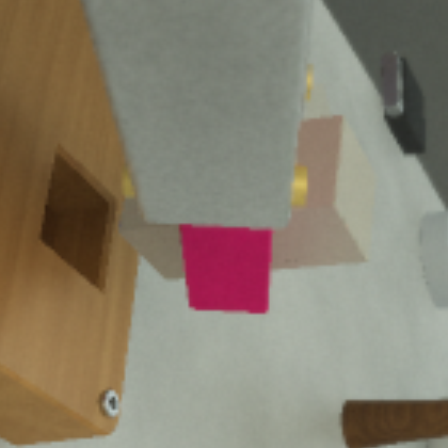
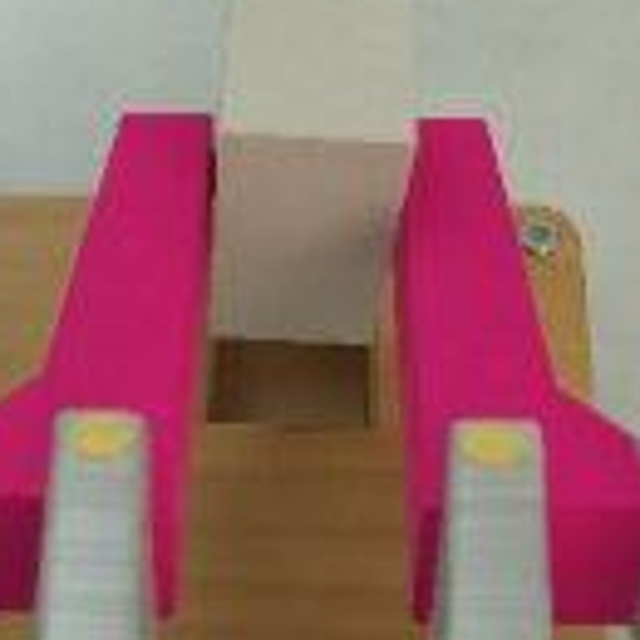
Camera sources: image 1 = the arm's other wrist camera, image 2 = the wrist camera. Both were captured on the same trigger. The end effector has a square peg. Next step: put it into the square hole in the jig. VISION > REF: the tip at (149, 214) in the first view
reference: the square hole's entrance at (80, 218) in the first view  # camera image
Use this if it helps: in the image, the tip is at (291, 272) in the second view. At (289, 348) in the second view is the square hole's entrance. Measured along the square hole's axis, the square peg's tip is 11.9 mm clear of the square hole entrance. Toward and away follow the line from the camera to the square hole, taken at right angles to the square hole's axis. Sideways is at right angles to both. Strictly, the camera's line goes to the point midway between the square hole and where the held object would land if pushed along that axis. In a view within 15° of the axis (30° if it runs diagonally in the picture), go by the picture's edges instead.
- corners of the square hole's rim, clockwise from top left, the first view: (60, 149), (114, 202), (101, 287), (43, 237)
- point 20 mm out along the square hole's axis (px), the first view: (183, 195)
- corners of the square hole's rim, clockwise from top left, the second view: (213, 277), (369, 280), (369, 423), (206, 419)
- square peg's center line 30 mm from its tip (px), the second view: (313, 104)
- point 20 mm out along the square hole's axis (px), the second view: (290, 259)
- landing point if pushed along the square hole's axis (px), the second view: (290, 324)
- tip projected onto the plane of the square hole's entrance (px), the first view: (90, 227)

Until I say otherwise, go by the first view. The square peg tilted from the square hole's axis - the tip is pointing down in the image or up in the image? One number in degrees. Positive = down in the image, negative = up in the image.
-3.6

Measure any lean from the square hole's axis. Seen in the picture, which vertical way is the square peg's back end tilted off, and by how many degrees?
Down, 3.6°

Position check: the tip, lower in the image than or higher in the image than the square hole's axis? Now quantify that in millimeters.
lower, 2 mm

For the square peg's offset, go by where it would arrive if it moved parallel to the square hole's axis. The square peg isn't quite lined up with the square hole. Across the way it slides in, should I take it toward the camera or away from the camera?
toward

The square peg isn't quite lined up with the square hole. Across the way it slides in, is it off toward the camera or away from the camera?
away

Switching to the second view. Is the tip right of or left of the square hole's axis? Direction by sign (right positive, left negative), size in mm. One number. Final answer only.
0
